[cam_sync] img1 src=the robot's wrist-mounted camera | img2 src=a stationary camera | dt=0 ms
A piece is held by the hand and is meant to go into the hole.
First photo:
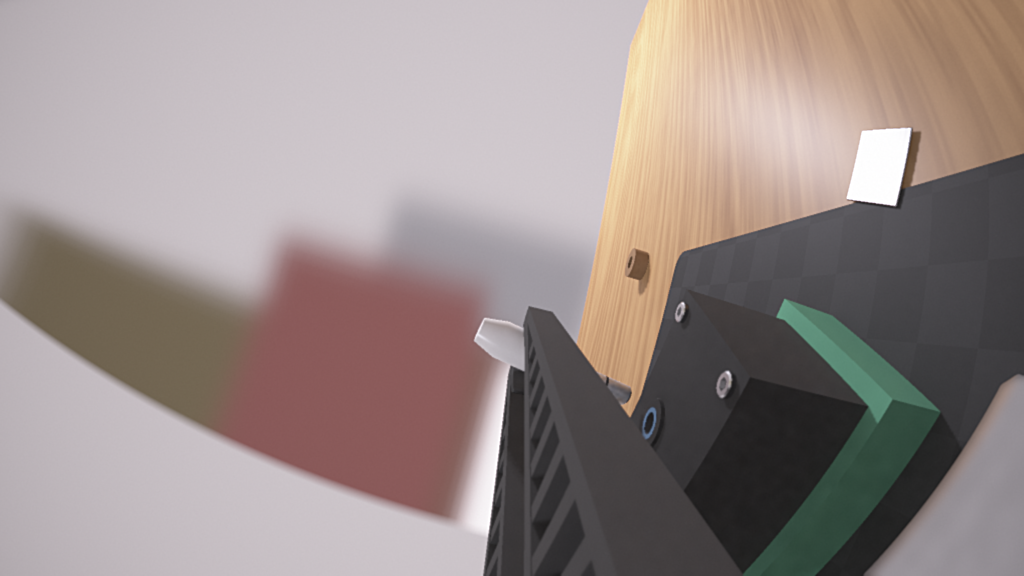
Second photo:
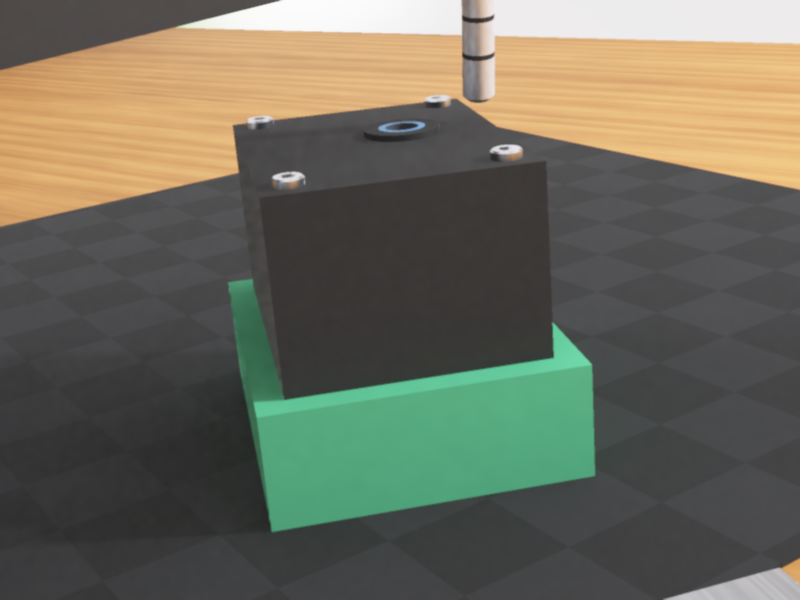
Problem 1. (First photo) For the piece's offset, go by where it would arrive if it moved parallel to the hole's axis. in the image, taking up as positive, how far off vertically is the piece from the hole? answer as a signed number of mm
+6.4 mm

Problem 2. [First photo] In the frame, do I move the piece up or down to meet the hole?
down

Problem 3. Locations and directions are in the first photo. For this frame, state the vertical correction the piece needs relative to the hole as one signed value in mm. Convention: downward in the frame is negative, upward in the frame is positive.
-6.4 mm

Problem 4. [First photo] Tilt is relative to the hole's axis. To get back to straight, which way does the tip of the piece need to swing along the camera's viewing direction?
Toward the camera

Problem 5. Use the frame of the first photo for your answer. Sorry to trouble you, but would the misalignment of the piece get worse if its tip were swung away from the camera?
Yes

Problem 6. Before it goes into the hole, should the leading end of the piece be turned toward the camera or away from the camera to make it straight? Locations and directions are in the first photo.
toward

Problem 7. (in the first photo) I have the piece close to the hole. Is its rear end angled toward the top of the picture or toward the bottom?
Top

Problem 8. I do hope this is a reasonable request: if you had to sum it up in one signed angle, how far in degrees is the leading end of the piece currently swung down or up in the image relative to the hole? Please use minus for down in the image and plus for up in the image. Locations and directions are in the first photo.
-9°

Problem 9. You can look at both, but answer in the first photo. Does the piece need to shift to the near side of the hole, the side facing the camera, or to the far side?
near
